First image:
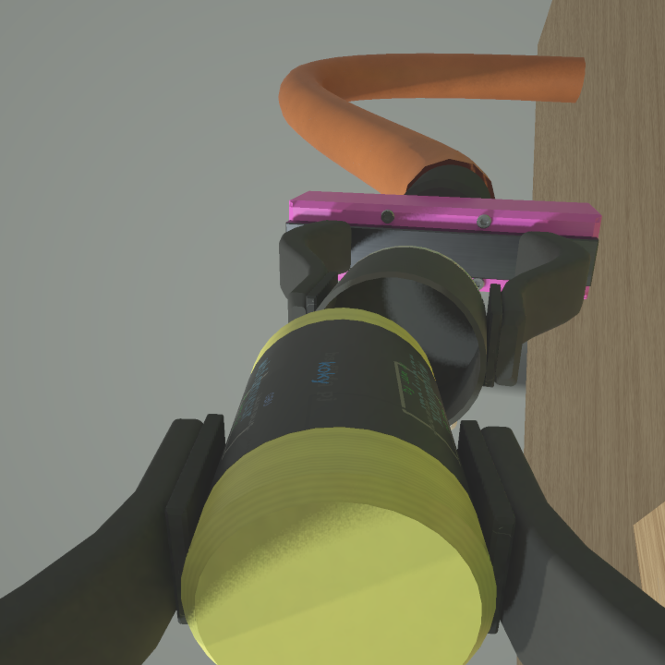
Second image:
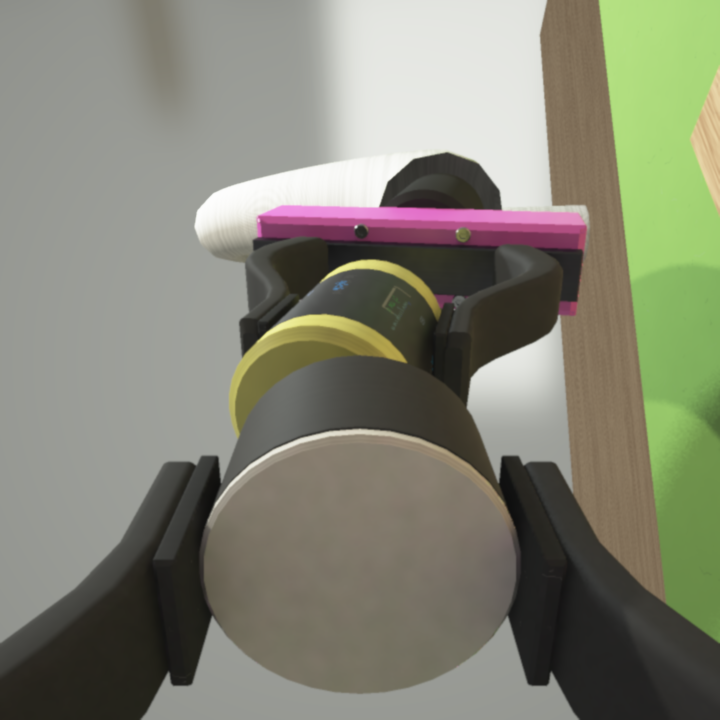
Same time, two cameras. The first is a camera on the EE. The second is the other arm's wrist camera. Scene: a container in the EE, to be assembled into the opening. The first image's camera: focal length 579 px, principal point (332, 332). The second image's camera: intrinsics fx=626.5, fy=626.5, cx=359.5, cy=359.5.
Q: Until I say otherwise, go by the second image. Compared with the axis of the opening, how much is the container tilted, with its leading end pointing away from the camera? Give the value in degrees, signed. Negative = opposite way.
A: 1
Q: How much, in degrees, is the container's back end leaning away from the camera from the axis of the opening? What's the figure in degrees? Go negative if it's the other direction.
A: -1
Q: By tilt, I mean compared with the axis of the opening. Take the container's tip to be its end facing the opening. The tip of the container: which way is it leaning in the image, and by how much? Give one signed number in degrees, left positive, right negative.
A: 12°
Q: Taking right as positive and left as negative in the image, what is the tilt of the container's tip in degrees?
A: -12°
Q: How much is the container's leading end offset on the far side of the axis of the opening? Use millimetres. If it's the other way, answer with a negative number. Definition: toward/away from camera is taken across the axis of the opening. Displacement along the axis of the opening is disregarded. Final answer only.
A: -0.3
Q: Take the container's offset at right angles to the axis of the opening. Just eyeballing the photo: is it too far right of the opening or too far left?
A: It's too far left.
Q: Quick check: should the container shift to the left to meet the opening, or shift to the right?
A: It should shift to the right.
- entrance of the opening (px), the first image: (392, 360)
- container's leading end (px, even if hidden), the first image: (342, 389)
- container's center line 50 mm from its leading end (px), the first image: (337, 601)
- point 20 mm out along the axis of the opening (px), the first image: (375, 404)
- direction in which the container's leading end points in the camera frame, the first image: [0.03, -0.38, 0.93]
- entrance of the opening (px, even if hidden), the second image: (360, 471)
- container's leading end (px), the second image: (317, 422)
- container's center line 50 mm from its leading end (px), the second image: (373, 329)
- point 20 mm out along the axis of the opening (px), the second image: (360, 412)
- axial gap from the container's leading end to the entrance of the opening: 14.3 mm
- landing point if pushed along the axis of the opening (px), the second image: (311, 466)
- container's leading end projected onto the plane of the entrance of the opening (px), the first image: (357, 359)
